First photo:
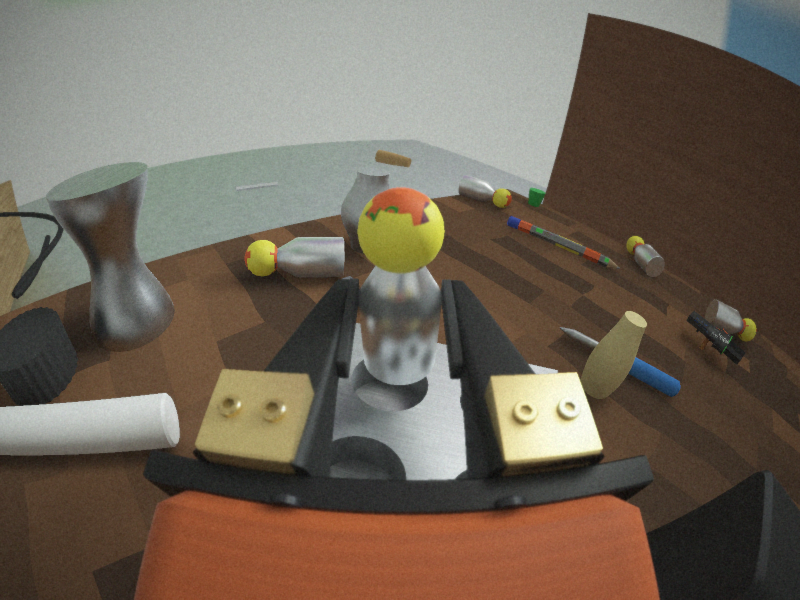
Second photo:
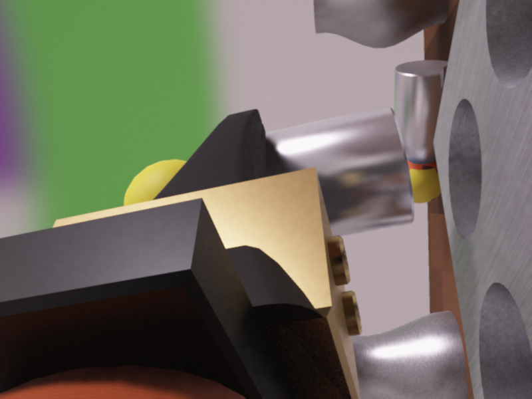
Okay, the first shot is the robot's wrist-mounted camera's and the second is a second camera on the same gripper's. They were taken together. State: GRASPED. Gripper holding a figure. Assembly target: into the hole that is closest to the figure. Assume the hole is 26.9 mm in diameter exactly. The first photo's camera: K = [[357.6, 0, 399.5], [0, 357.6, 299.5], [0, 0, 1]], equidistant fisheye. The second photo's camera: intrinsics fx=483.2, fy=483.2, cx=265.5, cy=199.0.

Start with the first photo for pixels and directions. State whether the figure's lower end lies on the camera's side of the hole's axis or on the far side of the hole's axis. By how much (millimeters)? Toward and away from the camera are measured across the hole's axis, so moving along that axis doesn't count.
Far side, 0.4 mm

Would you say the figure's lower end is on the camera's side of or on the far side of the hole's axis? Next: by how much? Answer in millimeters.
Far side, 0.4 mm

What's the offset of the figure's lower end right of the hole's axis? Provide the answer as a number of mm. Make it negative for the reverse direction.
1.7

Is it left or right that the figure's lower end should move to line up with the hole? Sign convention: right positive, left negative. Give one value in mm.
-1.7

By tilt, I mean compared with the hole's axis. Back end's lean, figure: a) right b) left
b

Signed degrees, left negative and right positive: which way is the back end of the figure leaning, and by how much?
-7°

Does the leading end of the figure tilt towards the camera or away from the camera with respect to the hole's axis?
Away

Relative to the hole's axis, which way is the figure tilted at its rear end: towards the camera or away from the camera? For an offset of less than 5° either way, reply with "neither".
Towards
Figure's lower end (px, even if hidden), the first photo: (399, 357)
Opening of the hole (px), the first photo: (390, 380)
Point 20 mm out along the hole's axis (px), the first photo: (397, 337)
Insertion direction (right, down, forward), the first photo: [-0.14, 0.81, 0.57]
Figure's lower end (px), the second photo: (401, 164)
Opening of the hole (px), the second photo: (462, 170)
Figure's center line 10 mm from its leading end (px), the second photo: (349, 174)
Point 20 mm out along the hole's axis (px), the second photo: (356, 173)
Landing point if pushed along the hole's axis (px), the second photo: (463, 162)
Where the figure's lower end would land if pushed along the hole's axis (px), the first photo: (395, 380)

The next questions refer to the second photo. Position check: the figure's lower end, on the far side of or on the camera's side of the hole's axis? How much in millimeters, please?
Camera's side, 0.9 mm

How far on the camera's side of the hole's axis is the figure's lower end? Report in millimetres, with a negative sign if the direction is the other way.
0.9
